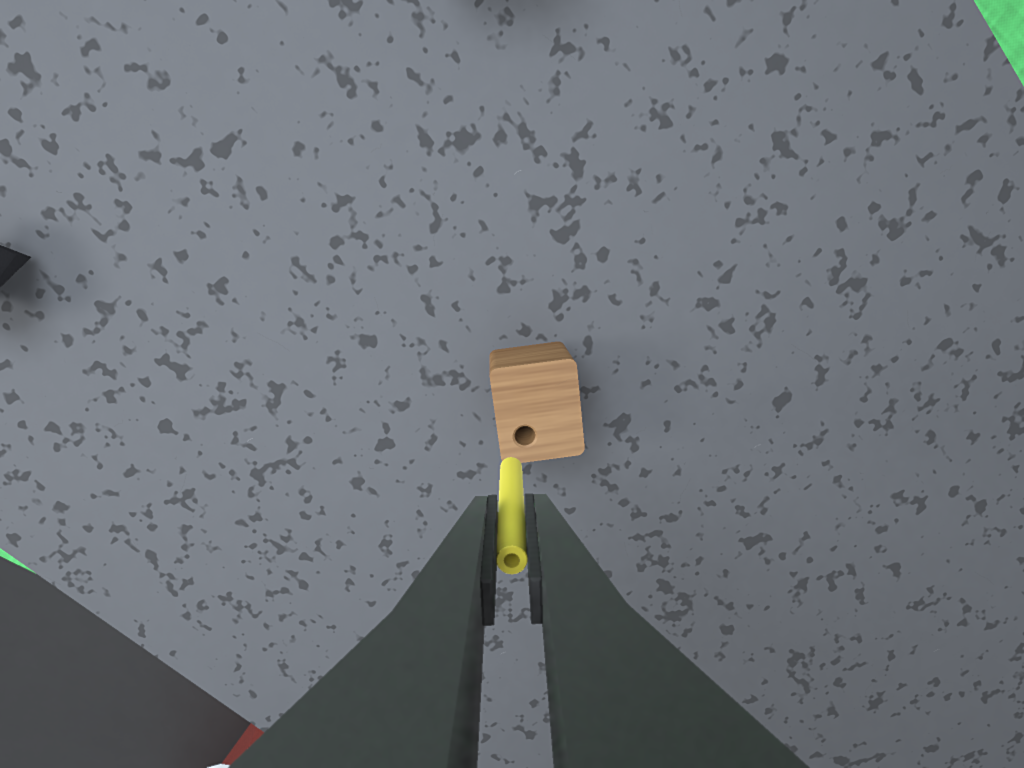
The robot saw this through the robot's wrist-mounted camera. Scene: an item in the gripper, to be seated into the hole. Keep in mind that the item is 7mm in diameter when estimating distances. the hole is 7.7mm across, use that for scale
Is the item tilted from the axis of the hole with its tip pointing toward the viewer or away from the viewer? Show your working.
Tip at x=511, y=467
50 mm back along its center line: x=511, y=544
If it were straight, that would be at x=519, y=556
The difference has a component of 12.5 px toward the viewer
At about 3.72 px/mm, that's 12.5 / 3.72 = 3.4 mm
Its tail end leans asin(3.4 / 50) = 4° that way, so its tip points away from the viewer
So: away
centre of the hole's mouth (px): x=525, y=436
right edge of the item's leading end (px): x=521, y=466
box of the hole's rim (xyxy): [514, 426, 535, 446]
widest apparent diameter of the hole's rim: 21 px
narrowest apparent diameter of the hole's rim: 19 px
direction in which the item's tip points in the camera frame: [0.00, -0.21, 0.98]
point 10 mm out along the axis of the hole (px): x=526, y=446
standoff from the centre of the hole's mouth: 25.9 mm
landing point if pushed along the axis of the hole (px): x=508, y=438
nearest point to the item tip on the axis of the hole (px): x=530, y=465
